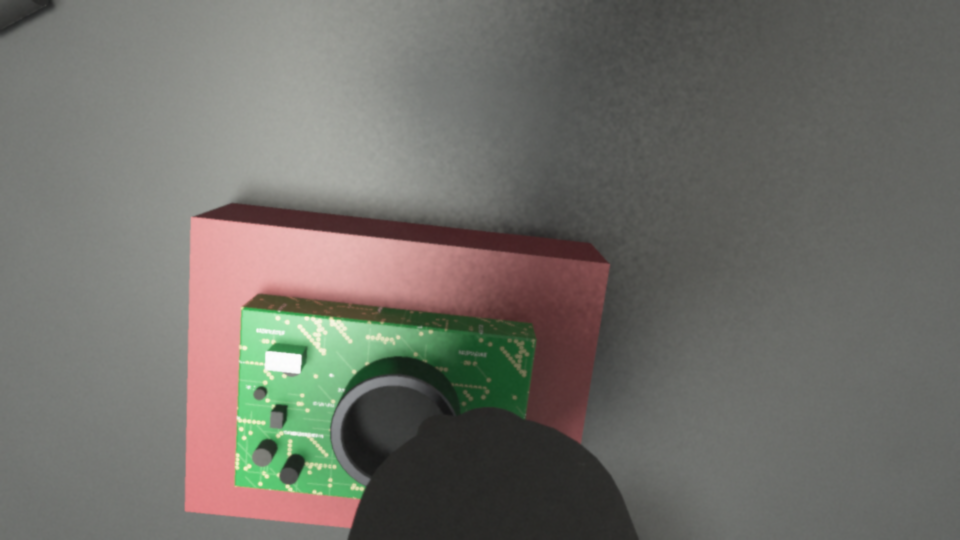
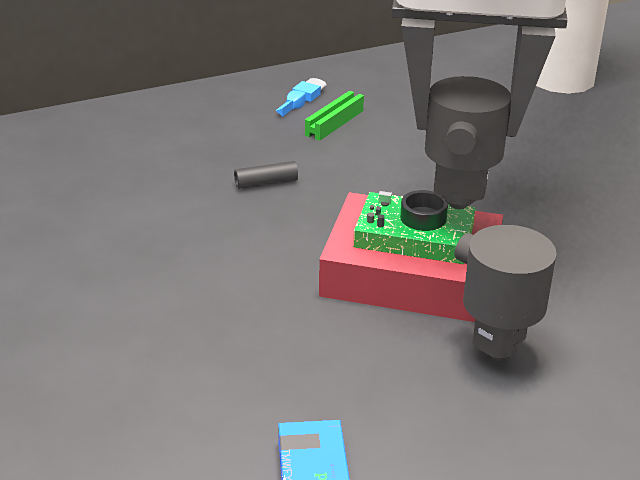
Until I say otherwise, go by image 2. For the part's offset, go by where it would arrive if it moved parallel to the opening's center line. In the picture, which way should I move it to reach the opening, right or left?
left
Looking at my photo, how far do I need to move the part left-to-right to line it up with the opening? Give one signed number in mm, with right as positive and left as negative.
-22 mm
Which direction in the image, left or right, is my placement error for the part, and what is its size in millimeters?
Right, 22 mm
